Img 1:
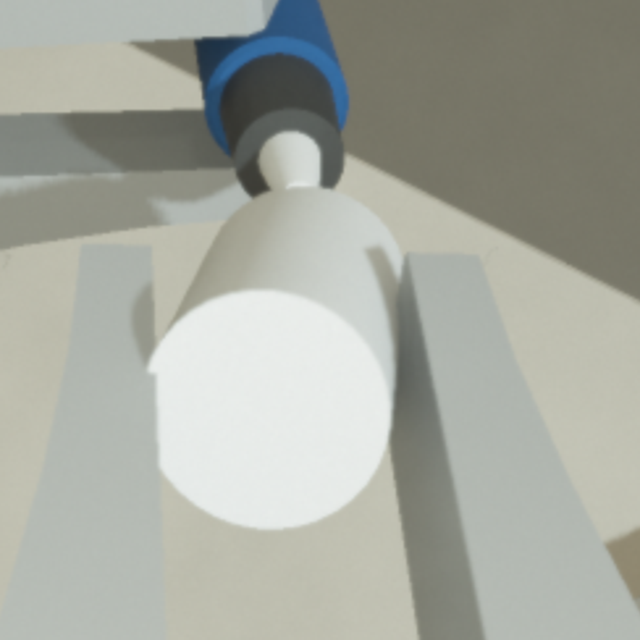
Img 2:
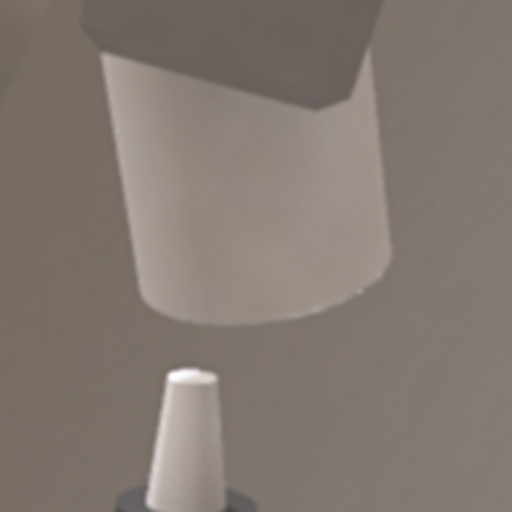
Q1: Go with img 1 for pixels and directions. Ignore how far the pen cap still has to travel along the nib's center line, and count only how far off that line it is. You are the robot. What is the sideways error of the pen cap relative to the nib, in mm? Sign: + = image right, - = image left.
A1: -1.0 mm
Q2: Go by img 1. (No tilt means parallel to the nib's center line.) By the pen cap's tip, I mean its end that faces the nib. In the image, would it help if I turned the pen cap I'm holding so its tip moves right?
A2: No
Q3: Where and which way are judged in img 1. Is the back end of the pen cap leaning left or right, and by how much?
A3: Left, 7.2°
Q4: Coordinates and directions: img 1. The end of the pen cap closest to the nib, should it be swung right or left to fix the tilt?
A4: It should be swung left.
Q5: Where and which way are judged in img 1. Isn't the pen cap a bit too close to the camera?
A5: No
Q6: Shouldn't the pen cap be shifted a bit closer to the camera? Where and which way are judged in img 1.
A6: Yes
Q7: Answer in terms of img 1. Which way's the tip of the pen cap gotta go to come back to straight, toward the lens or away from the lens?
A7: Toward
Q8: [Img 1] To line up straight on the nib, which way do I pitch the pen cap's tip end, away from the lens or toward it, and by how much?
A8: Toward the lens, 12.8°
